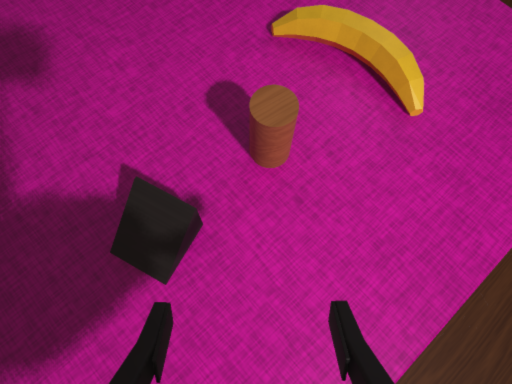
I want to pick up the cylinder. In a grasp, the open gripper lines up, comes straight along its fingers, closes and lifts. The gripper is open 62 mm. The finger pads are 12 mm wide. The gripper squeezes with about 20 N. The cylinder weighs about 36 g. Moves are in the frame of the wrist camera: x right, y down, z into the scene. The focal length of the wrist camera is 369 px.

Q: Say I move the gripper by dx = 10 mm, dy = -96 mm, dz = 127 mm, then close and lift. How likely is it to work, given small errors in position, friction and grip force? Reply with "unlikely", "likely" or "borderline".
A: likely

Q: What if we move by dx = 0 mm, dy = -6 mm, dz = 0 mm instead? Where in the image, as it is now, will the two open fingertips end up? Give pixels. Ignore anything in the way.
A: [172, 297] and [329, 296]

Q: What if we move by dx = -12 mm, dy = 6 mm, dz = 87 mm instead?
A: [183, 277] and [282, 276]

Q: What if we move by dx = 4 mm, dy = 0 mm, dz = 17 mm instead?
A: [191, 299] and [331, 298]

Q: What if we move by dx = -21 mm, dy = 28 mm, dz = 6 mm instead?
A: [123, 376] and [275, 374]
